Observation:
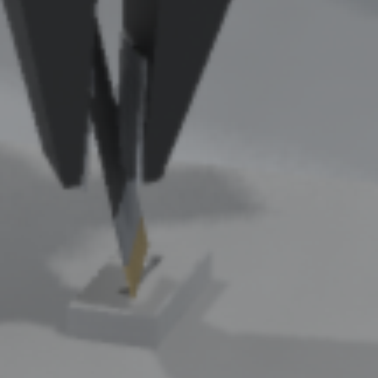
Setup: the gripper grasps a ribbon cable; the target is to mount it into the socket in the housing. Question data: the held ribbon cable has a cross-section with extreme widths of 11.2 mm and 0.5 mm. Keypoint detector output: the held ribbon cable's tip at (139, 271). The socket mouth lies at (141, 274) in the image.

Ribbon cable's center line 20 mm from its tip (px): (103, 109)
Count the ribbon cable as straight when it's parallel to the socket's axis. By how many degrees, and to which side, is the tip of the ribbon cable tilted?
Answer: 11.4° to the right
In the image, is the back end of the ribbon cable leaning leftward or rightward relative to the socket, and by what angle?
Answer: Leftward, 11.4°
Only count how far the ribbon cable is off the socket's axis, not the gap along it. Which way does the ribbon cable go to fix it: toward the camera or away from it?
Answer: Away from the camera, 5.1 mm.
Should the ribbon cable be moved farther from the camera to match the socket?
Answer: Yes
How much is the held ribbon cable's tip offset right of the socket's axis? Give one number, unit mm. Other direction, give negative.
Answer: -0.2
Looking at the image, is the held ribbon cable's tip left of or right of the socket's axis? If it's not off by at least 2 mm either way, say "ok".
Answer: ok
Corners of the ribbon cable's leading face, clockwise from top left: (144, 245), (148, 244), (135, 298), (130, 298)
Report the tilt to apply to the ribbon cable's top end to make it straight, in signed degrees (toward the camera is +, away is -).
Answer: -7.7°
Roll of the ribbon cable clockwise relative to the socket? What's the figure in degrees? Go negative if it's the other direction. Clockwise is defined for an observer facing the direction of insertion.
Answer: -10.1
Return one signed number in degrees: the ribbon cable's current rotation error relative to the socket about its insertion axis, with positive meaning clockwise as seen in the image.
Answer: -10.1
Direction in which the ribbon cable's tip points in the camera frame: [0.22, 0.81, 0.54]
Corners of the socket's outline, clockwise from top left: (153, 254), (162, 255), (128, 294), (119, 293)
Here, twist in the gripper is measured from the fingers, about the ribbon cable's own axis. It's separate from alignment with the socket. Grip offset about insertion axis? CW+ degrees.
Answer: +22.7°
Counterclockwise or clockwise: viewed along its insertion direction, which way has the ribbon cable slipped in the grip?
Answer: It has slipped clockwise in the grip.
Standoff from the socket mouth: 2.5 mm
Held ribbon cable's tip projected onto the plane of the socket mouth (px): (139, 292)
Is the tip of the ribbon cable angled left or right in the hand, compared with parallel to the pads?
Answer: Right
